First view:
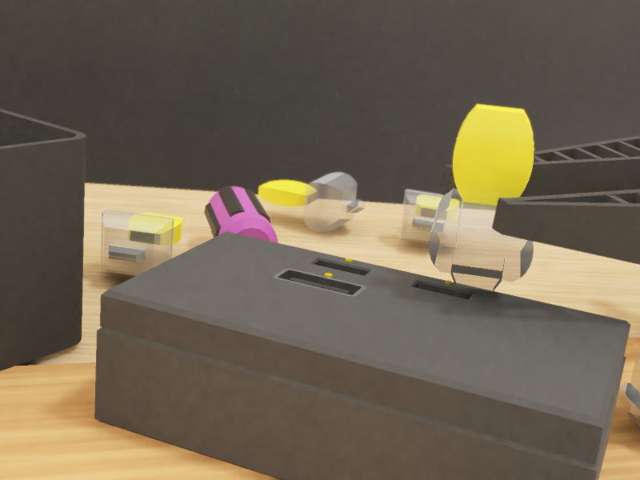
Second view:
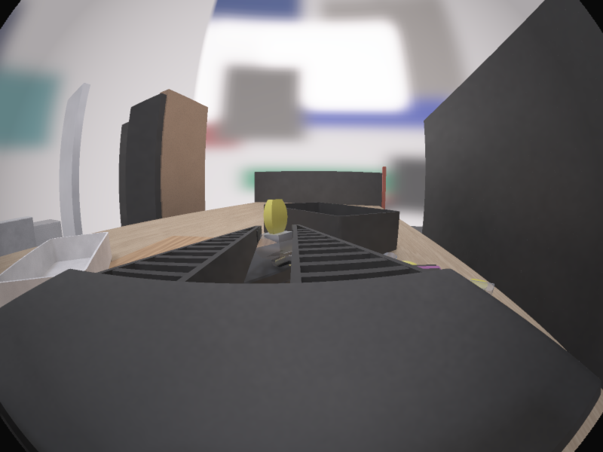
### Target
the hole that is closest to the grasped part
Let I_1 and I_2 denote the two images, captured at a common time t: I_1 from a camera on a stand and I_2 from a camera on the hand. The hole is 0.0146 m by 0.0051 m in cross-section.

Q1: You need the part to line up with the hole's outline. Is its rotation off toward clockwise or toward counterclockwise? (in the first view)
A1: It's off toward counterclockwise.
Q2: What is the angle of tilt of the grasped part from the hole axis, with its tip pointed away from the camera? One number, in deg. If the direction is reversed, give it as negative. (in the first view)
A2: +4.2
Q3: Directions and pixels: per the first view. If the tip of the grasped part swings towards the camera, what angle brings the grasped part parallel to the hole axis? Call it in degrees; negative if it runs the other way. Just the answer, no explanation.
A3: +4.2
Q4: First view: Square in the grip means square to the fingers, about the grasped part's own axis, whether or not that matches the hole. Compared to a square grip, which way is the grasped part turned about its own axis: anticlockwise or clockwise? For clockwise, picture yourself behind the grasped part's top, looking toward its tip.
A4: clockwise
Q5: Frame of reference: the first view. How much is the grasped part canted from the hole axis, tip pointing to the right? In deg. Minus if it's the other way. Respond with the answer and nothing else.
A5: +0.7
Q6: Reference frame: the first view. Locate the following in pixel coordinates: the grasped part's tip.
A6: x=474, y=287
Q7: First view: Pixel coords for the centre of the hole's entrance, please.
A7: x=442, y=289
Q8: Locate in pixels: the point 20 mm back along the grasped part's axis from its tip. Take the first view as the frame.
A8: x=484, y=213
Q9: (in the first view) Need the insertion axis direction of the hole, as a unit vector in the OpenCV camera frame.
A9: [-0.09, 0.95, 0.30]
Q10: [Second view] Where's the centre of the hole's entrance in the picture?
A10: x=284, y=263
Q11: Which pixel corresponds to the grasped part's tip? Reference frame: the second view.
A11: x=278, y=264
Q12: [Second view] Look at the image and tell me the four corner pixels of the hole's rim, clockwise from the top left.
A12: x=275, y=265, x=288, y=260, x=293, y=262, x=279, y=266
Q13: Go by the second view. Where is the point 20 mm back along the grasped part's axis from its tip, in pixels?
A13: x=277, y=237
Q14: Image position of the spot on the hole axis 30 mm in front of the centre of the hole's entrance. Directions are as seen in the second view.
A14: x=284, y=224
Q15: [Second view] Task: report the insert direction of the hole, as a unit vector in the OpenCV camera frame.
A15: [-0.01, 0.99, 0.16]
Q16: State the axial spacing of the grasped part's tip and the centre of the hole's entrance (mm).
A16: 1.9
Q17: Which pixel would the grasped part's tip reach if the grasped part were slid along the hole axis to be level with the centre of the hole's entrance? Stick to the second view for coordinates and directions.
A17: x=278, y=266
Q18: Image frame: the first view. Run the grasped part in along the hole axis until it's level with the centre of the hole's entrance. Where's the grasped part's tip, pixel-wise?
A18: x=473, y=293
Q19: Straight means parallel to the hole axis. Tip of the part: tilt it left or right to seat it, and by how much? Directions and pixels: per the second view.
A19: Left by 3.0°
